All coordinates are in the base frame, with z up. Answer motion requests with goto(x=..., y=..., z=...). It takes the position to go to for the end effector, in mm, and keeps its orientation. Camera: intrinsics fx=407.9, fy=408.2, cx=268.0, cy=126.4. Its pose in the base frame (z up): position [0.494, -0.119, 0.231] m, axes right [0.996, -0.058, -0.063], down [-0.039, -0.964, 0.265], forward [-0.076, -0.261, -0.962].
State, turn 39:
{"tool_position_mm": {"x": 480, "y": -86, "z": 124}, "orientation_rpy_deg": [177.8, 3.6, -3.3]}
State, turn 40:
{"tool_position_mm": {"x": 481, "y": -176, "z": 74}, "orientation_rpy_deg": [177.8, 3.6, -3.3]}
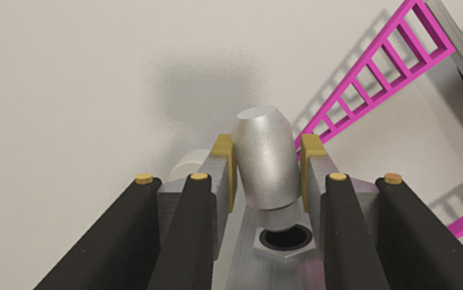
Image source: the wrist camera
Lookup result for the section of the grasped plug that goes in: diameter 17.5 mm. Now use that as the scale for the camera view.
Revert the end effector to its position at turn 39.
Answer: goto(x=480, y=-86, z=124)
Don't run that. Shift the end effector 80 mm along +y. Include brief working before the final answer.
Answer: Now at {"x": 481, "y": -176, "z": 74}
Move by {"x": 0, "y": 80, "z": 0}
x: 481 + 0 = 481
y: -176 + 80 = -96
z: 74 + 0 = 74
=> goto(x=481, y=-96, z=74)
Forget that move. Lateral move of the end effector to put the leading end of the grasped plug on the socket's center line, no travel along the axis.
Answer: goto(x=482, y=-176, z=72)
